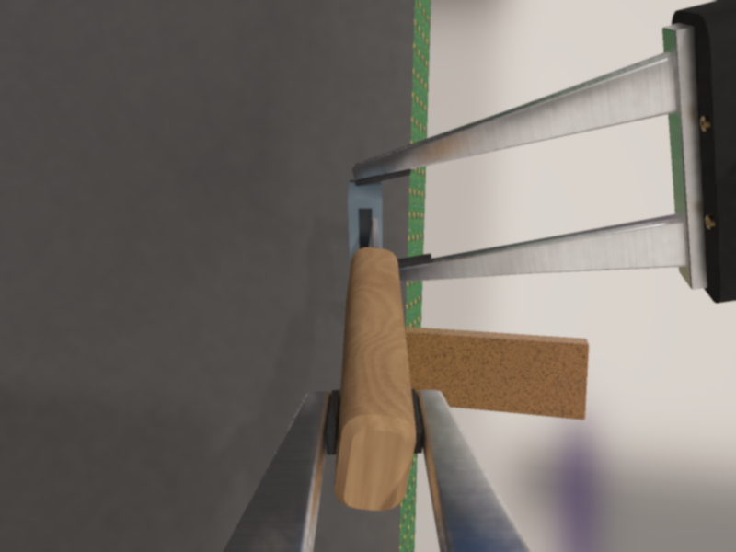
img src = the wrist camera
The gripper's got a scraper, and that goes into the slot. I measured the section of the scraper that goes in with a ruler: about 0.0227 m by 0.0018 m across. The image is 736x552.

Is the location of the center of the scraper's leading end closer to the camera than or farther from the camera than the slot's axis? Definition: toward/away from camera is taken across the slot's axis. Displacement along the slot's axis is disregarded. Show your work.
Tip at (370, 240), slot at (365, 241)
Gap along the axis ≈ 4.5 mm
Pushed straight in, it lands at (370, 235)
Its miss has a component of 6.0 px closer to the camera
Scale that way ≈ 2.52 px/mm
Offset = 6.0 / 2.52 = 2.4 mm
Final answer: closer
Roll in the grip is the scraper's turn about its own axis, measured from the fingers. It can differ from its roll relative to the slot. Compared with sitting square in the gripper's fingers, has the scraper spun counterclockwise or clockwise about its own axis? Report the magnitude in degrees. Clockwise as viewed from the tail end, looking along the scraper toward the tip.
clockwise, 8 deg
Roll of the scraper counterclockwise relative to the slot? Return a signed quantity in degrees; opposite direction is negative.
-8
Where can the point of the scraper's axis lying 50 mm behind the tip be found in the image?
(371, 304)
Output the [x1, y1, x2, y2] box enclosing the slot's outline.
[358, 208, 373, 273]
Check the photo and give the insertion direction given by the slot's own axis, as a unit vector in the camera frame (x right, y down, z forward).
[0.00, -0.43, 0.90]
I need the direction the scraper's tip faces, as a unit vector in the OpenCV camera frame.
[0.00, -0.43, 0.90]
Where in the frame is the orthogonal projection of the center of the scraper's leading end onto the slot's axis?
(365, 246)
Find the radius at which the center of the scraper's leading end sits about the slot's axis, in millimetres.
3.0 mm
